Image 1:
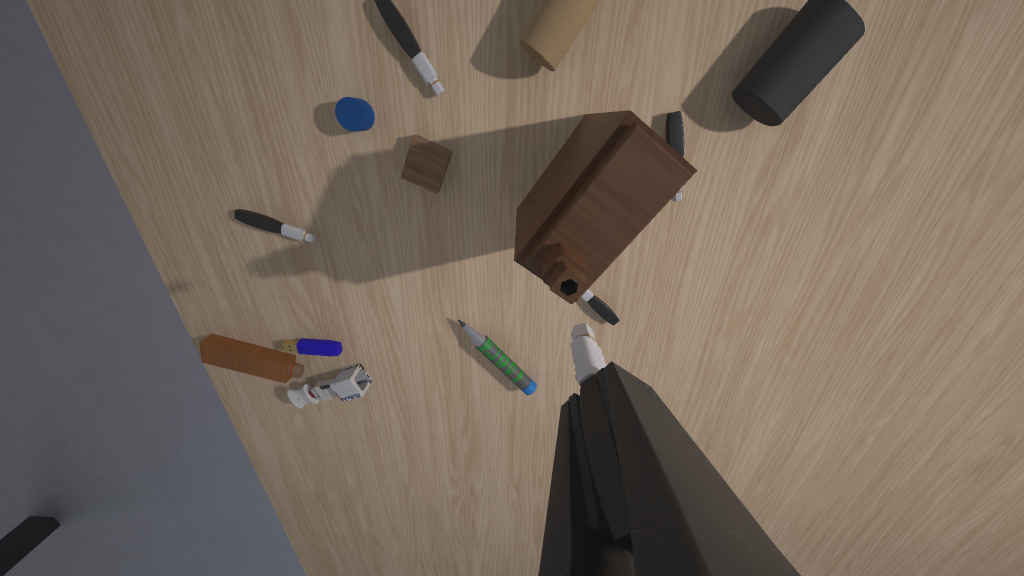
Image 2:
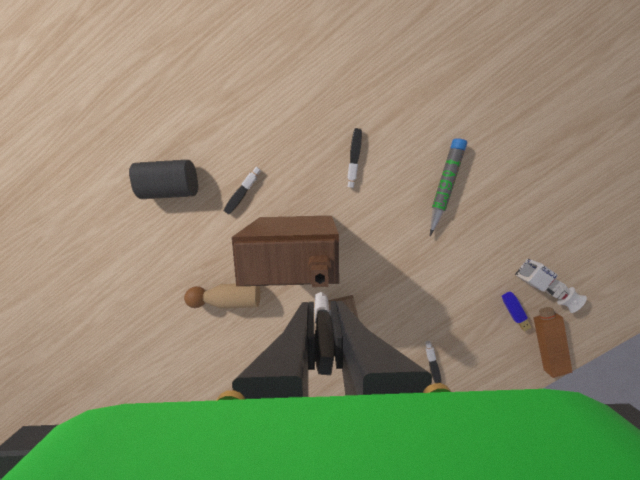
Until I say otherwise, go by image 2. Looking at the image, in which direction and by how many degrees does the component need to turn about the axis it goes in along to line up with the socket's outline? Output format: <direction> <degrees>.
counterclockwise 9
